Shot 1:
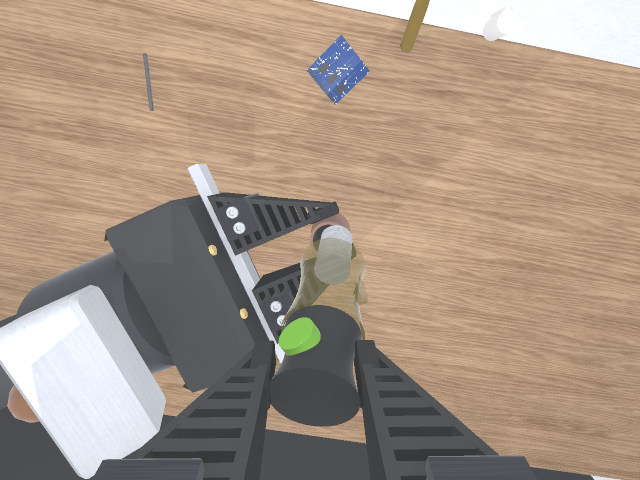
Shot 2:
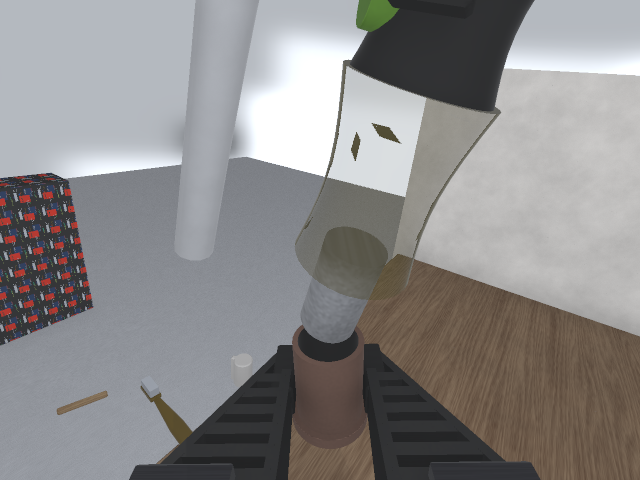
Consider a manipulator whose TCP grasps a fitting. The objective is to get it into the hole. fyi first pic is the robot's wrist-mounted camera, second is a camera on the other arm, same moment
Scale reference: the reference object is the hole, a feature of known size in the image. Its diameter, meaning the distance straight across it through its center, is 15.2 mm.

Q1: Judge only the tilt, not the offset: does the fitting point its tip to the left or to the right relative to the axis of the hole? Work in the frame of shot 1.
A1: right
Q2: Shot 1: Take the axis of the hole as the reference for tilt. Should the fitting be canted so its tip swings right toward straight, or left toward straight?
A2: Left
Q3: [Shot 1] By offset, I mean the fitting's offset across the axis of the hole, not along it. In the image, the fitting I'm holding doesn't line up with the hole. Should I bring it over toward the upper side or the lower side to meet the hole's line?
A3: lower
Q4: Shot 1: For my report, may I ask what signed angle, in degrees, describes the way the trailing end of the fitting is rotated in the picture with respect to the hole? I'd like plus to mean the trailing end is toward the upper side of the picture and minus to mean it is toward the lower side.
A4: -19°
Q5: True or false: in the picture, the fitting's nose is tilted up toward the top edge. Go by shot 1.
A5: True
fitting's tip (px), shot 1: (336, 238)
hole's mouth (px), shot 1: (328, 240)
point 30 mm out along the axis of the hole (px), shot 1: (325, 257)
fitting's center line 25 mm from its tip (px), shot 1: (332, 270)
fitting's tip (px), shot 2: (326, 321)
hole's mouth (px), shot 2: (328, 339)
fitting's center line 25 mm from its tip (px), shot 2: (356, 245)
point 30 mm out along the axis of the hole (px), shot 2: (325, 228)
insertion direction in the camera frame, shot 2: [0.03, 0.91, 0.40]
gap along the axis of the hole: 2.3 mm
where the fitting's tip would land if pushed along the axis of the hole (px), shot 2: (327, 328)
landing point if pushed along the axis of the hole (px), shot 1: (336, 237)
